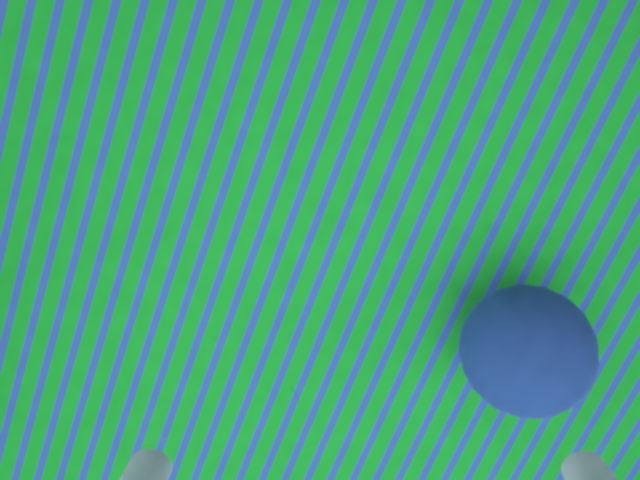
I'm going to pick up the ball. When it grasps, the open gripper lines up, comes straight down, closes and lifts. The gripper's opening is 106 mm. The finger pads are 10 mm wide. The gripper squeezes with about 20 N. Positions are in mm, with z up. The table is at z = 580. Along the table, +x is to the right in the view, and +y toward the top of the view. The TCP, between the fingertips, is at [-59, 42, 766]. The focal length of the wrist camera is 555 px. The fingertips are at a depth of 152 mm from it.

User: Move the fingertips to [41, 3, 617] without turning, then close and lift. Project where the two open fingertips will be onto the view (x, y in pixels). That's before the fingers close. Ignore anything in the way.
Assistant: [432, 350] and [627, 351]

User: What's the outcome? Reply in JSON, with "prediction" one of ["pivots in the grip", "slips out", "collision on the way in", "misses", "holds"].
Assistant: {"prediction": "holds"}
